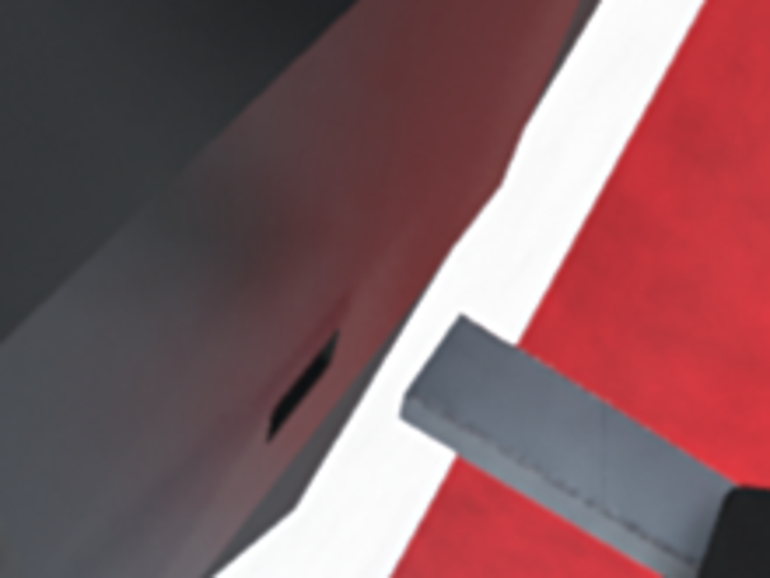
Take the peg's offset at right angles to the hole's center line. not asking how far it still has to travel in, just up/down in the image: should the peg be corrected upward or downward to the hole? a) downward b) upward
a
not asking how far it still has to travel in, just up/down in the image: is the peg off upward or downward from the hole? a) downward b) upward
b
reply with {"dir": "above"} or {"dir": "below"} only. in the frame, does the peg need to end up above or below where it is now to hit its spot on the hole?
{"dir": "below"}
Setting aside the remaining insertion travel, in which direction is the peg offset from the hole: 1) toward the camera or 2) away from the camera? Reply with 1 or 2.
1
